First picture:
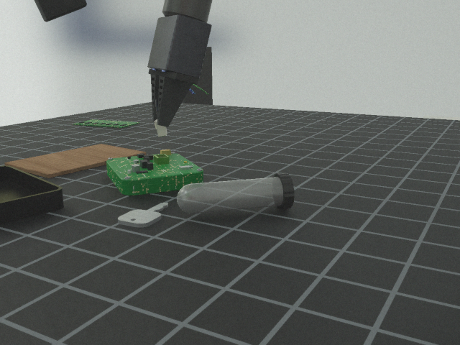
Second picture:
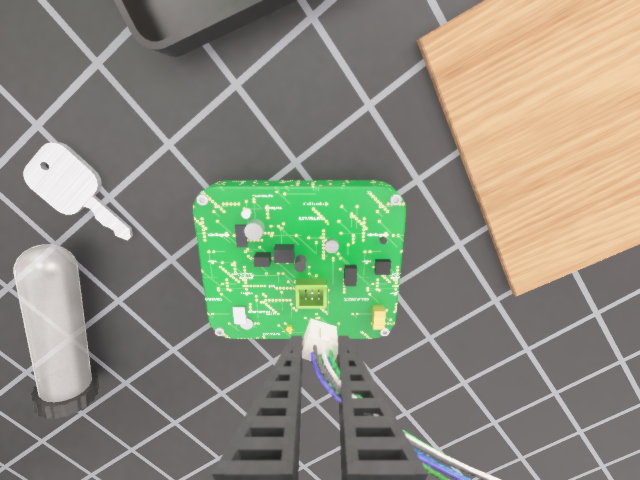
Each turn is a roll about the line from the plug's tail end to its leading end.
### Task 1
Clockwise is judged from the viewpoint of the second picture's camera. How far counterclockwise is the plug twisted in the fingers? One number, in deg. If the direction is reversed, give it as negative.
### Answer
-19
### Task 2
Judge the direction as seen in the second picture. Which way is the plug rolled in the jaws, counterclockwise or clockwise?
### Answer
Clockwise
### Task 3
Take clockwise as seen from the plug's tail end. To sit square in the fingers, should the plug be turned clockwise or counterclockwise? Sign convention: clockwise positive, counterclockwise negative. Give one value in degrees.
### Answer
-19
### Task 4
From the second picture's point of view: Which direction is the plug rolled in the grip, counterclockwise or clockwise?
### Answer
Clockwise
